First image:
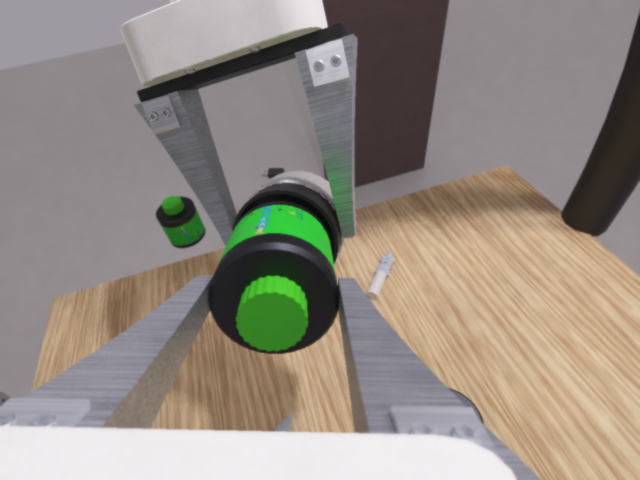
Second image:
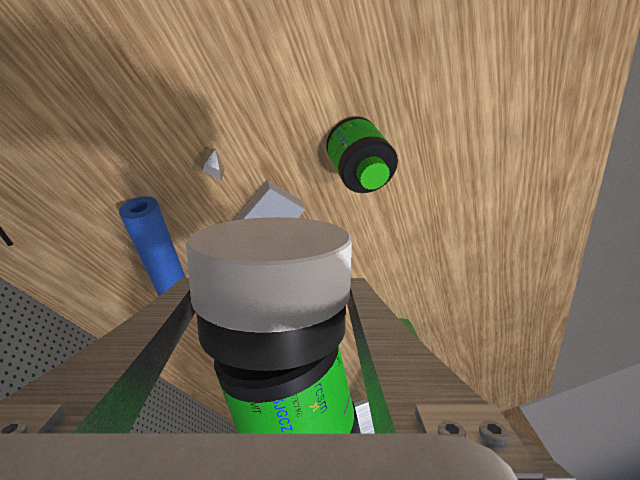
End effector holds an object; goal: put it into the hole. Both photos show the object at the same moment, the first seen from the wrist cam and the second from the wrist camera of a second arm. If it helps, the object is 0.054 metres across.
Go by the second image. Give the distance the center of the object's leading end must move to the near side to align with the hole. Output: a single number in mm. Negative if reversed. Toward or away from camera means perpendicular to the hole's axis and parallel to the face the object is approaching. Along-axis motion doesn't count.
-0.5
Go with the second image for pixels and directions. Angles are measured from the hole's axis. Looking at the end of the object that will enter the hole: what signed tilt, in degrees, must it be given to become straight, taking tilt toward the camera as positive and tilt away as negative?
-2°
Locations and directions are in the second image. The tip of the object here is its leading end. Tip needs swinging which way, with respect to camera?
Away from the camera.
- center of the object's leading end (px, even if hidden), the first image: [280, 246]
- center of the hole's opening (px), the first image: [283, 243]
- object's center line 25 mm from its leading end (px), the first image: [278, 268]
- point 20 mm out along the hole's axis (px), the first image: [273, 258]
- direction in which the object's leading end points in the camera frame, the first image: [-0.02, -0.38, 0.93]
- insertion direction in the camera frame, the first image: [0.21, -0.37, 0.90]
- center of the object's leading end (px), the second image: [273, 338]
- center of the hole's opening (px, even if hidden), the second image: [273, 325]
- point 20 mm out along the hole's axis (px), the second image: [274, 365]
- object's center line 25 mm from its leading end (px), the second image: [287, 384]
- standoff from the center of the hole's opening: 6.3 mm
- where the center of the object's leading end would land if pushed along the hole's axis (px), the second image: [273, 325]
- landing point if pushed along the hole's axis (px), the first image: [283, 242]
